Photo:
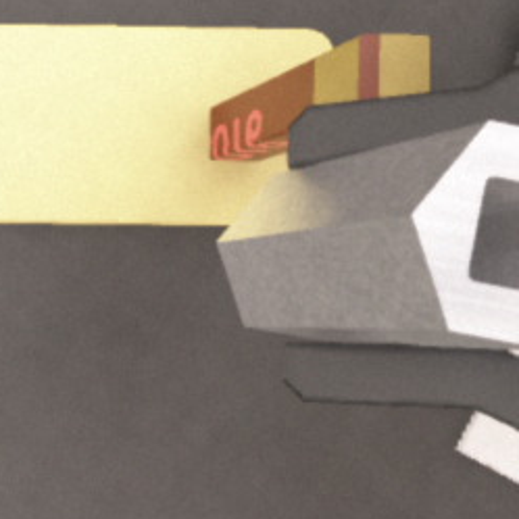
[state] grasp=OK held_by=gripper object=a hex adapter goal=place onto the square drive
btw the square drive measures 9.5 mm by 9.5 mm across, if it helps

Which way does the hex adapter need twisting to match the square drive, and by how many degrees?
Counterclockwise, 9.8°
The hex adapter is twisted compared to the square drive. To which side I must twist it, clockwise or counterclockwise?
Counterclockwise
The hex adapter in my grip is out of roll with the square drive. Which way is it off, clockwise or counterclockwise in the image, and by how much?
Clockwise, by 9.8°.
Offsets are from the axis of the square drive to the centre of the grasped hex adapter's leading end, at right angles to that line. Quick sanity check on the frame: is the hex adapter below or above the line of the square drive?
Below
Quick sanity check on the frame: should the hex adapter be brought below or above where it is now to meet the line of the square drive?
Above
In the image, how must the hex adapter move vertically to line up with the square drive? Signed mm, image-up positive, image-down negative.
+20.1 mm
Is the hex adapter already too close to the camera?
Yes
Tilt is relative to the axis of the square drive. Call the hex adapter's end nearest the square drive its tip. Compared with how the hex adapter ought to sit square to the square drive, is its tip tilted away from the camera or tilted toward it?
Toward it
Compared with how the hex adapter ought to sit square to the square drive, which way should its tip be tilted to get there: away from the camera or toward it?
Away from the camera
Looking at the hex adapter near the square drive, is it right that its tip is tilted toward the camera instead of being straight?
Yes
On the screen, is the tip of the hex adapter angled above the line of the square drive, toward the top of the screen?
Yes
